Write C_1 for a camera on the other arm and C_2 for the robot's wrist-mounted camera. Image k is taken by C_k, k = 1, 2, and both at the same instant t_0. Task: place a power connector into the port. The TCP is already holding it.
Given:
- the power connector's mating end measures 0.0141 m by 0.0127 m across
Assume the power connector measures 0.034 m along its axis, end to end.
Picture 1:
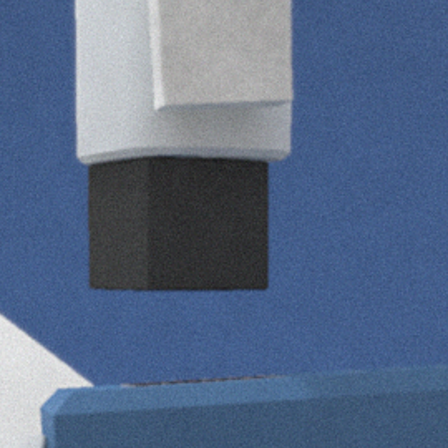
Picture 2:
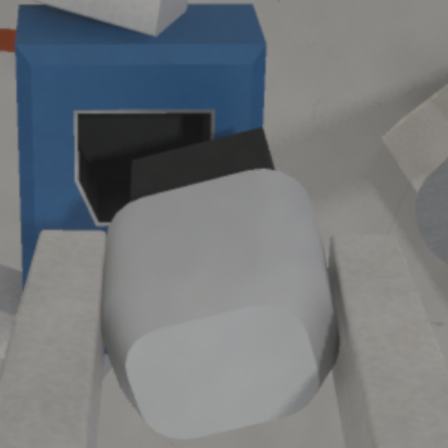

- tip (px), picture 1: [181, 290]
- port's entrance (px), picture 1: [203, 381]
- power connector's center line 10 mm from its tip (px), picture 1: [181, 178]
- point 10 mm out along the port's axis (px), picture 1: [196, 266]
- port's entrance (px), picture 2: [144, 168]
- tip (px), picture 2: [213, 194]
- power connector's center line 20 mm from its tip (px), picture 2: [218, 291]
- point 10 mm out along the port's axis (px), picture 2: [148, 206]
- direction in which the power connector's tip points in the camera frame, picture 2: [-0.01, -0.50, 0.87]
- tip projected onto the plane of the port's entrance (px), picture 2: [206, 163]
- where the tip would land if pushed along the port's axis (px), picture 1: [187, 380]
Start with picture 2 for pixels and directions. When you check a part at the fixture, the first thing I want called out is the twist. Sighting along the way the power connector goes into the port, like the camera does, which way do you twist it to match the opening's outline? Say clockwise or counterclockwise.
clockwise
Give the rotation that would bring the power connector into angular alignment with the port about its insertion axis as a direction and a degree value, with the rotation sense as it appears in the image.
clockwise 17.0 deg
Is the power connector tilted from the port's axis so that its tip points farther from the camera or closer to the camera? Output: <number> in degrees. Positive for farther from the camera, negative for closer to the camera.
-2.6
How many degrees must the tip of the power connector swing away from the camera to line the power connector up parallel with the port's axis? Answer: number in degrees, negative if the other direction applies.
+2.6
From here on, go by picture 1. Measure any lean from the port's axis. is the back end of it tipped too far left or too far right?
right
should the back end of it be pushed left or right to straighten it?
left
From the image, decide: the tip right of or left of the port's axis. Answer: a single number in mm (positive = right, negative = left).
-1.4
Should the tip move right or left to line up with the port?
right
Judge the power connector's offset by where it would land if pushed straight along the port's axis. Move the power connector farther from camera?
No
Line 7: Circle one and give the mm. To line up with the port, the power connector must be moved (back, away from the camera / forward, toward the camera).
Forward, toward the camera, 6.8 mm
